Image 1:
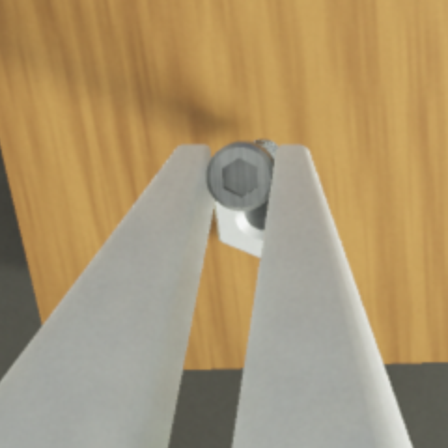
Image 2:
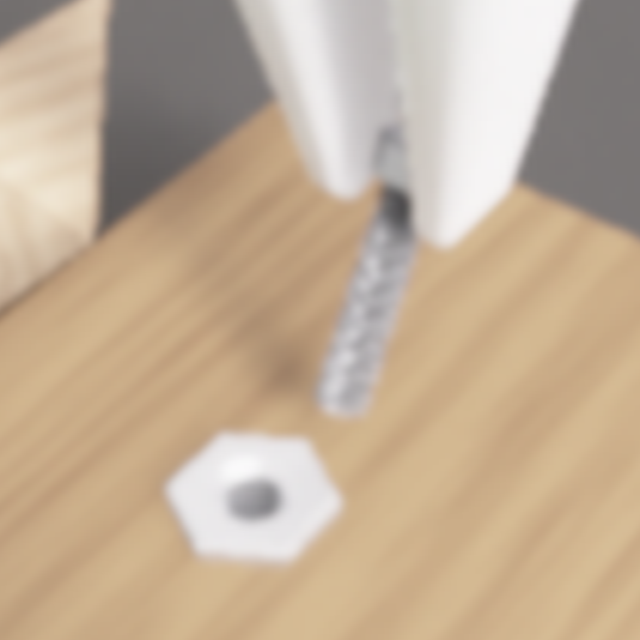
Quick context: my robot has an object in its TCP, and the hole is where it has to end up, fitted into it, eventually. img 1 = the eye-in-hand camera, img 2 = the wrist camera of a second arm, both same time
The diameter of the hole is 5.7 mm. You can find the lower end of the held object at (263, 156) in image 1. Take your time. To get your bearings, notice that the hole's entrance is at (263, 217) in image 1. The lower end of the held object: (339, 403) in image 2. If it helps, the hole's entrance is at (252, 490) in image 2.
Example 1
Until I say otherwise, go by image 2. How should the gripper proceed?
Swing the object's back end 16.5° left and 18.9° to the near side, pivoting on its tip. Move the object 7.9 mm left and 7.9 mm to the near side. Then slide it straight in.
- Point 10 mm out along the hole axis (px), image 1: (256, 258)
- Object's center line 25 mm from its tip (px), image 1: (241, 176)
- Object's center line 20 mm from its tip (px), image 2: (402, 208)
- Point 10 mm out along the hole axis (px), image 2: (249, 413)
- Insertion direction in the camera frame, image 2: [-0.02, 0.76, 0.65]
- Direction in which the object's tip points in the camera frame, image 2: [-0.29, 0.89, 0.34]
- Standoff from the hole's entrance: 2.7 mm
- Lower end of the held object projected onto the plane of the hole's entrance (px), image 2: (339, 423)
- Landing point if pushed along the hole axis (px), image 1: (265, 146)
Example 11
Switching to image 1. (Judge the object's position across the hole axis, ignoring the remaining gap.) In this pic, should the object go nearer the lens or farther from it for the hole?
Farther
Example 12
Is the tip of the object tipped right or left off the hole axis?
Right
